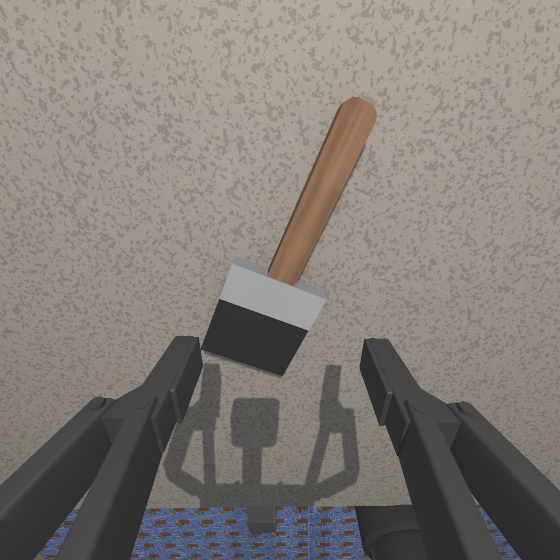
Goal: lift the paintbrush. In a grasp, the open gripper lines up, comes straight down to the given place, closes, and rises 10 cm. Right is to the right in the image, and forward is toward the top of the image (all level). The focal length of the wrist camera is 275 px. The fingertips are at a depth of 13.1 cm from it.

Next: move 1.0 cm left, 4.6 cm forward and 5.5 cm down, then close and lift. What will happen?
It's held firmly, and lifts cleanly.

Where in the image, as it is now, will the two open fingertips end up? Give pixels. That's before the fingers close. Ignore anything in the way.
(200, 226) and (330, 227)

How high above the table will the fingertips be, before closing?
0.7 cm
